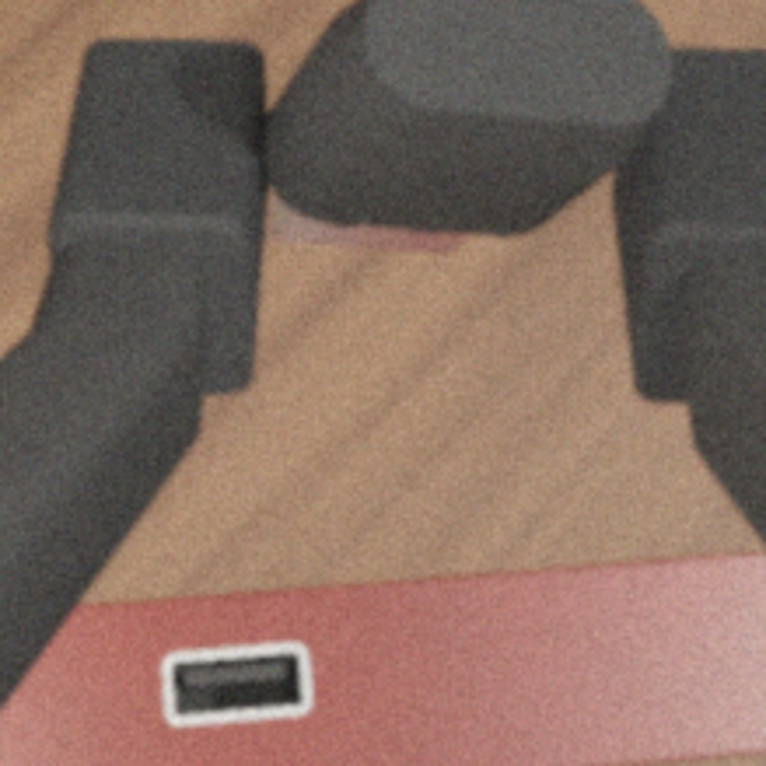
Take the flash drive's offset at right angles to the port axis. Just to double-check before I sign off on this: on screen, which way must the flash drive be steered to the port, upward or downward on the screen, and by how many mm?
Downward, 25.0 mm
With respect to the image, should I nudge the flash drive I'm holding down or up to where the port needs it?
down
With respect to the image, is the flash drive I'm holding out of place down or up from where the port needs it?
up
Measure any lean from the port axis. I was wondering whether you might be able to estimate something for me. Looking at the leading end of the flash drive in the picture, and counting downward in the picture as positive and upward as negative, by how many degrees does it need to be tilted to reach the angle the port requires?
-2°
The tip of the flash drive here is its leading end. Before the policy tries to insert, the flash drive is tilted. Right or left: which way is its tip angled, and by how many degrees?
Left, 4 degrees
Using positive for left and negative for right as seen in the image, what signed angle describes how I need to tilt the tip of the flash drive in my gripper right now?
-4°
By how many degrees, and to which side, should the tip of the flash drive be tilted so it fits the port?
4° to the right
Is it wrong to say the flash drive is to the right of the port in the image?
Yes
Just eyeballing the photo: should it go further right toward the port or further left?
It should go further right.
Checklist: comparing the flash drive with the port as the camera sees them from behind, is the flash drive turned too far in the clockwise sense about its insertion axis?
Yes
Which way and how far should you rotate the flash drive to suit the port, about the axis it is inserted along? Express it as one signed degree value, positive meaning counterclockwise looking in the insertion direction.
+6°
